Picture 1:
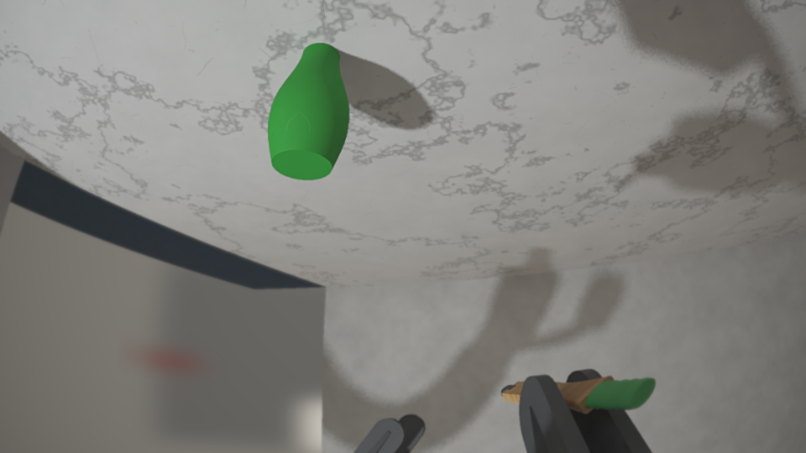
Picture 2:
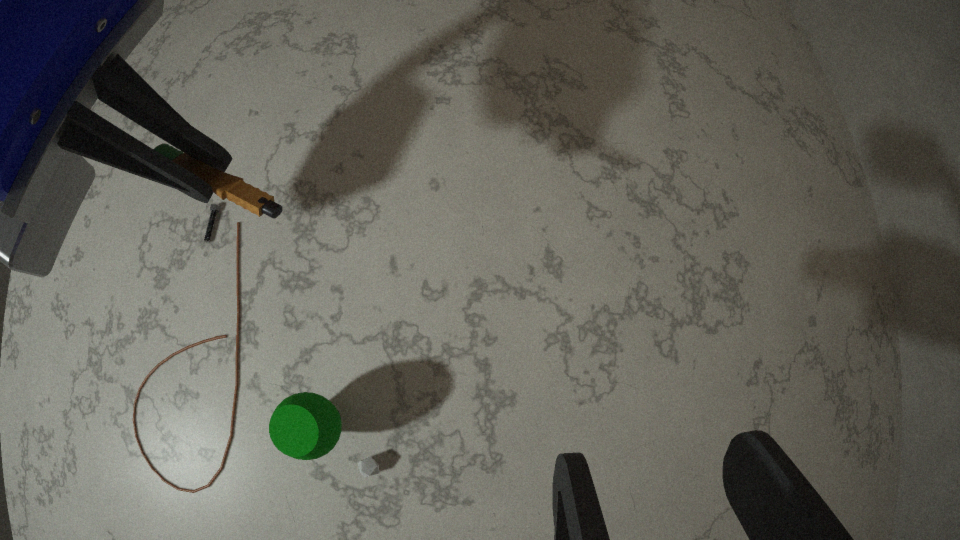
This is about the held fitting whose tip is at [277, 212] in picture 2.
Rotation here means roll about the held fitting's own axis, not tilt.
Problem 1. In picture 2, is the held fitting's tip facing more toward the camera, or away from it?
Toward
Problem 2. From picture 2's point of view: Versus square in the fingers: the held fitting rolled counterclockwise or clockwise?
Clockwise
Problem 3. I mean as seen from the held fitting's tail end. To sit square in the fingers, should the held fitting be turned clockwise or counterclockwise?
Clockwise
